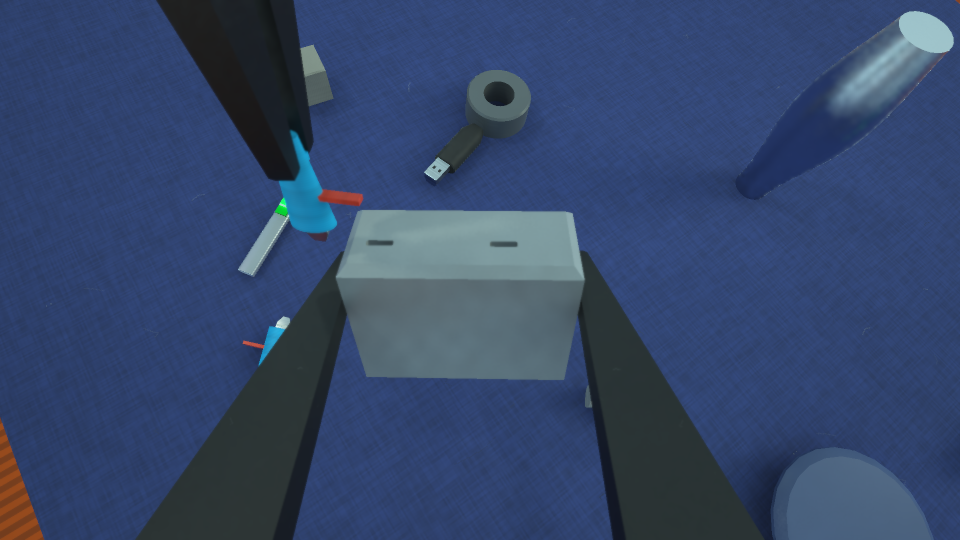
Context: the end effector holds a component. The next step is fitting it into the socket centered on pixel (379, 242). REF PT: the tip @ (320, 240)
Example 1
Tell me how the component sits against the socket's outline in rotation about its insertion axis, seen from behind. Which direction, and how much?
Clockwise, 9.8 degrees

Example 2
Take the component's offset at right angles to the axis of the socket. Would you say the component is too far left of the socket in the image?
Yes

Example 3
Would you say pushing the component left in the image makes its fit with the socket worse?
Yes

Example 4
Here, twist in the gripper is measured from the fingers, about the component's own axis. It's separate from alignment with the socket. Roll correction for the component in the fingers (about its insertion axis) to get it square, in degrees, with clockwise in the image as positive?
-9.8°

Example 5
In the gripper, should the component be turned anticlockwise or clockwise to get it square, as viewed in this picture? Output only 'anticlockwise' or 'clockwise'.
anticlockwise

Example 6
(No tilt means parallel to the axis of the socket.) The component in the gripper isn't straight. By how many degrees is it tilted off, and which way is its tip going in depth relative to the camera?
3.9°, tip away from the camera

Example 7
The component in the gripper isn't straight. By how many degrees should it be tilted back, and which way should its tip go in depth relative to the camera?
3.9°, tip toward the camera

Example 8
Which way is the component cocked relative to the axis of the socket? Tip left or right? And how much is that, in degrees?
Right, 1.6 degrees

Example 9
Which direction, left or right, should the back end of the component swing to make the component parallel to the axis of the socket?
Right

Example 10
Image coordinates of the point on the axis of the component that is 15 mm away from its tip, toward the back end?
(303, 193)

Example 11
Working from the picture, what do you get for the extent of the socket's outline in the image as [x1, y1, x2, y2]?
[366, 240, 393, 245]

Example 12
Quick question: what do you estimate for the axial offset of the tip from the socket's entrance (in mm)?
2 mm

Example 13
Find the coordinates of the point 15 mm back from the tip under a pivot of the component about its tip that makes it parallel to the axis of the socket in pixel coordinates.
(304, 190)

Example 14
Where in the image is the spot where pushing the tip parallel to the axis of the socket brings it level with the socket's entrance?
(322, 247)

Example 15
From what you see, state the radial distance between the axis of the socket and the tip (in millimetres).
14 mm
